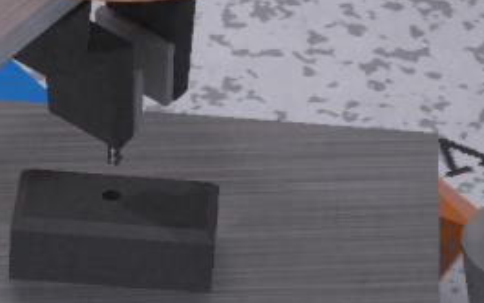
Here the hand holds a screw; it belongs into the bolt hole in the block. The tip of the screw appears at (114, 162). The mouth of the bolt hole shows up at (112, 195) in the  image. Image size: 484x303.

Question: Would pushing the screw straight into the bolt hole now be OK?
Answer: Yes. It's lined up and straight, so guide it straight in.
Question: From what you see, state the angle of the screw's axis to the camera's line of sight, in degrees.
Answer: 58
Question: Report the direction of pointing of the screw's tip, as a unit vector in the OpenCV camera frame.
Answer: [-0.12, 0.83, 0.55]
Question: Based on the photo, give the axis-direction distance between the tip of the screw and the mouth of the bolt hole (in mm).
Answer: 7.4
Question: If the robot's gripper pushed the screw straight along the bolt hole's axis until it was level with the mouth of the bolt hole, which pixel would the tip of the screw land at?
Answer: (112, 196)
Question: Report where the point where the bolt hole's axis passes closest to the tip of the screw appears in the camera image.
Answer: (113, 161)
